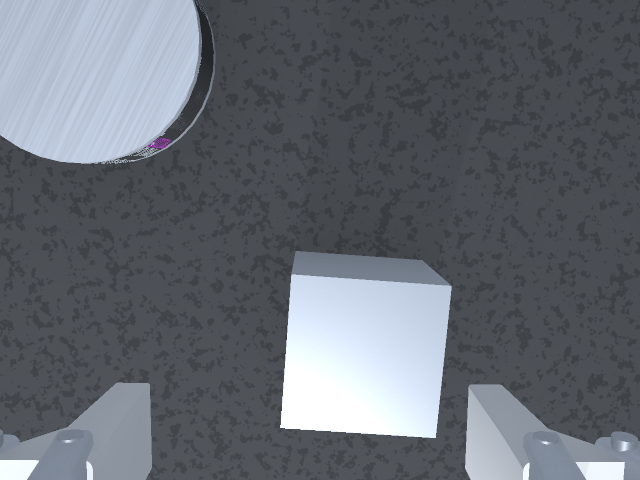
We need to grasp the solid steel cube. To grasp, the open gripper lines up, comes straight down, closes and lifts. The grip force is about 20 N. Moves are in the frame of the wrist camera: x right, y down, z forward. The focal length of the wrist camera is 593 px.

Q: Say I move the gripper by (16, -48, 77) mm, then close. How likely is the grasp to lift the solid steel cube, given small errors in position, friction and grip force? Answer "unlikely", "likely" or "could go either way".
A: could go either way
